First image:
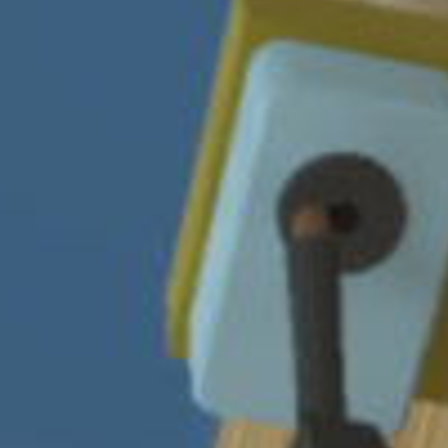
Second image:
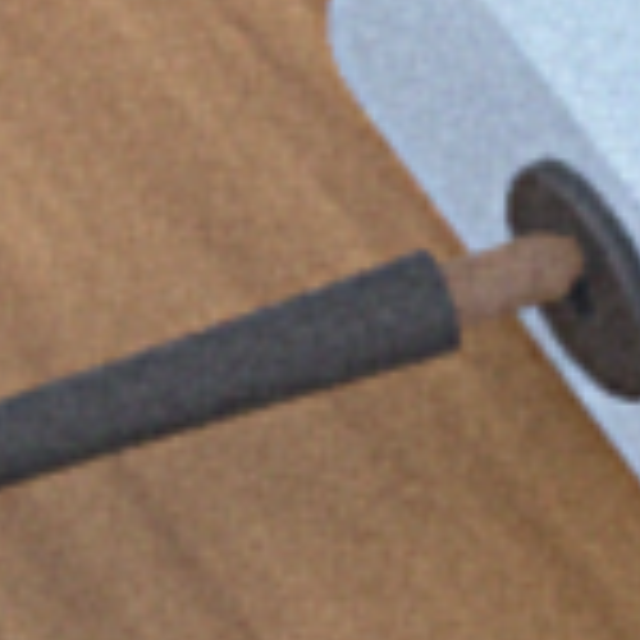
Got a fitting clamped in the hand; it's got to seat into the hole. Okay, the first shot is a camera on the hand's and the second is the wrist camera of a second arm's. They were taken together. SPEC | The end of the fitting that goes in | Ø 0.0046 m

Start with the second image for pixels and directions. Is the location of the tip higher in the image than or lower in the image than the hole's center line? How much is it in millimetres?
1.9 mm higher
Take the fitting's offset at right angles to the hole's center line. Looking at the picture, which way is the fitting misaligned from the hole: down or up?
Up
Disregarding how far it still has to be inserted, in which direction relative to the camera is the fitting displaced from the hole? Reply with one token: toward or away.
toward
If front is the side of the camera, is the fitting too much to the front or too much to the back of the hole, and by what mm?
Too much to the front, 4.0 mm.
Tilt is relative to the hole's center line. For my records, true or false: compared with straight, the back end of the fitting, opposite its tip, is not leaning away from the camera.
False
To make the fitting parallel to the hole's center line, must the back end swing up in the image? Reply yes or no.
no
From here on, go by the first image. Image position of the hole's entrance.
(342, 218)
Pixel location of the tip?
(310, 213)
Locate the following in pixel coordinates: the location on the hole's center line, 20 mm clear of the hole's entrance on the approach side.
(361, 290)
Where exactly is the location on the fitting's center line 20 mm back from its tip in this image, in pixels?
(315, 307)
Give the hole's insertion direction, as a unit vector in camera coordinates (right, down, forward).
[-0.01, -0.29, 0.96]
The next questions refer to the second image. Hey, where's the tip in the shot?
(575, 256)
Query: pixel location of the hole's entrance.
(574, 289)
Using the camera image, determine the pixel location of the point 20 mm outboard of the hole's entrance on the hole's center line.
(320, 423)
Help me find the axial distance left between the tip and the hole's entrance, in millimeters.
0.4
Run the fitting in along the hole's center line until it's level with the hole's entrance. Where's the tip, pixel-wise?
(580, 254)
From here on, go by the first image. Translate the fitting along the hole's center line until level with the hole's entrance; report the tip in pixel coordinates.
(310, 212)
